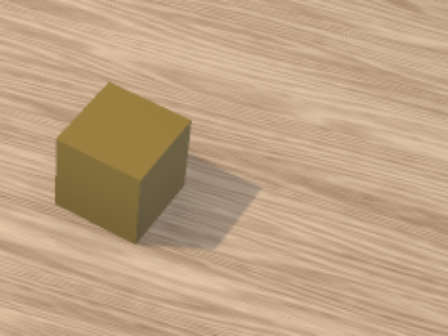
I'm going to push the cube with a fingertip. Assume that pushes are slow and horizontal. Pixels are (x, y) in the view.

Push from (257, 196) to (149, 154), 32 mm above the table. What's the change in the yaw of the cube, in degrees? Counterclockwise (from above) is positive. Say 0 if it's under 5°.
0
